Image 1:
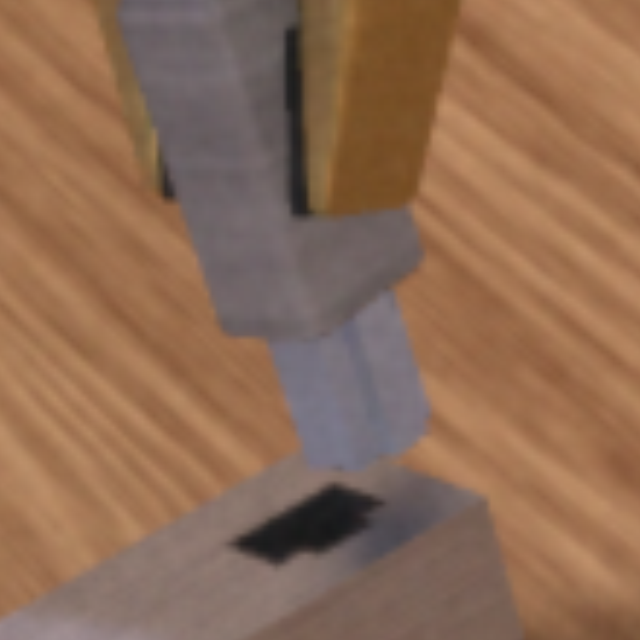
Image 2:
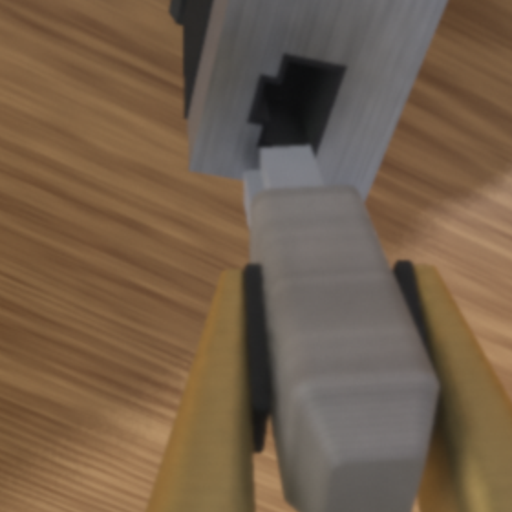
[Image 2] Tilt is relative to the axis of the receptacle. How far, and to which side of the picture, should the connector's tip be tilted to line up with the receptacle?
2° to the right

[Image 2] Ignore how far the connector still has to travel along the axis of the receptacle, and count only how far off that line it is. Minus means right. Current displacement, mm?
4.6 mm

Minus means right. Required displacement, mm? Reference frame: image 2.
-4.6 mm

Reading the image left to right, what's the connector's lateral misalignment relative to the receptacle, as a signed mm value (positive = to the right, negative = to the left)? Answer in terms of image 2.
-4.6 mm

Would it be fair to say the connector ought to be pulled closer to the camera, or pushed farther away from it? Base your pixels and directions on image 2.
pulled

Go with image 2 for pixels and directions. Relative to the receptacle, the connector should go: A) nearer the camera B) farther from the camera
A

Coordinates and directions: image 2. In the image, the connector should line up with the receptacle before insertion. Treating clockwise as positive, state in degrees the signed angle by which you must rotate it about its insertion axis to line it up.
+14°

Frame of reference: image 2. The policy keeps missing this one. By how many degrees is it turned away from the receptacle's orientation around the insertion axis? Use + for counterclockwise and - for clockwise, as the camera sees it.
14°

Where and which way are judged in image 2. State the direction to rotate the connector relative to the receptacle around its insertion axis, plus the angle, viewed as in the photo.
clockwise, 14°
